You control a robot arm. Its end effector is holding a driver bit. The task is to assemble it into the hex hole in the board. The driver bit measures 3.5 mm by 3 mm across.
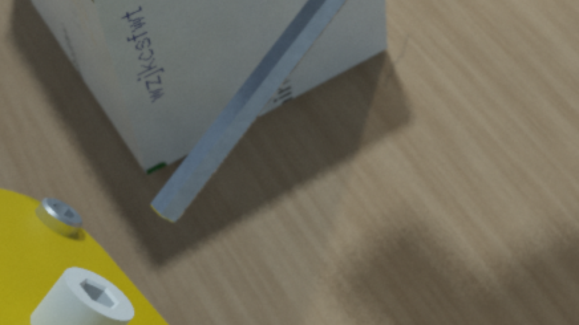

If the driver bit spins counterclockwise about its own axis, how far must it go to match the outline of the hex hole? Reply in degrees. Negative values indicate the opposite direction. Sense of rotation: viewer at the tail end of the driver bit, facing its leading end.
0
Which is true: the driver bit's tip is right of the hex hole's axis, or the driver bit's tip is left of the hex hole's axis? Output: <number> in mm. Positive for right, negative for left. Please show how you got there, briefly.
Leading end at (163, 213), hex hole at (99, 293)
Gap along the axis ≈ 9.8 mm
Pushed straight in, it lands at (101, 293)
Its miss has a component of 1.5 px right
Scale that way ≈ 10.24 px/mm
Offset = 1.5 / 10.24 = 0.1 mm
Final answer: 0.1
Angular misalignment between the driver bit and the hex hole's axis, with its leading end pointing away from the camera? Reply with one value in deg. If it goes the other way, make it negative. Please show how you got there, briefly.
If it were straight, the driver bit would be seen about 74° from end-on
It's seen about 74° from end-on
Its tail end leans 74 - 74 = 0°
Final answer: 0
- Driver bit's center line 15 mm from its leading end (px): (257, 91)
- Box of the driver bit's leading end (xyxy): [149, 202, 177, 223]
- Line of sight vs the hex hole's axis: 69°
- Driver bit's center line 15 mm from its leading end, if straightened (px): (257, 91)
